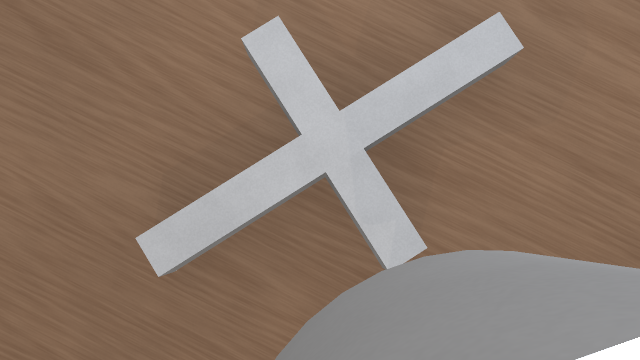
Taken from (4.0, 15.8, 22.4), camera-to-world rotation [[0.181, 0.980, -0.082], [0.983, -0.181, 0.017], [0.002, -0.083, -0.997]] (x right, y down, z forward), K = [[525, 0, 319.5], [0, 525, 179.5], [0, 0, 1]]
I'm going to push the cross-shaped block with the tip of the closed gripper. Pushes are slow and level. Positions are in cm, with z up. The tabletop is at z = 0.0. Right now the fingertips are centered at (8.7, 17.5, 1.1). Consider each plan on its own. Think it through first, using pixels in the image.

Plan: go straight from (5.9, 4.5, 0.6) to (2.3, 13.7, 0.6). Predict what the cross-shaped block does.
Center of mass: (332, 145)
Path: (53, 321) to (259, 192)
The line of the push goes through the center of mass.
That leaves almost no lever to turn it.
Answer: It slides along with almost no turn.

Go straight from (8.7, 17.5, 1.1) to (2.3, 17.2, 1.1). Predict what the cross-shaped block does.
Center of mass: (332, 145)
Path: (382, 332) to (344, 177)
Looking along the push, its line passes 0.2 cm right of the center of mass.
The fingertip meets that side 71° from head-on, so it slides along it, and the force ends up right of the center of mass.
That turns it counterclockwise.
Answer: It slides, and turns counterclockwise by about 5° (seen from above).

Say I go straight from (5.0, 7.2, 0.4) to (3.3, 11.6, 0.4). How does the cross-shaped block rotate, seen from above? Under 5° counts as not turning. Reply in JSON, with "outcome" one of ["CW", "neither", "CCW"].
Center of mass: (332, 145)
Path: (117, 286) to (214, 226)
Looking along the push, its line passes 0.2 cm right of the center of mass.
That leaves almost no lever to turn it.
Answer: {"outcome": "neither"}
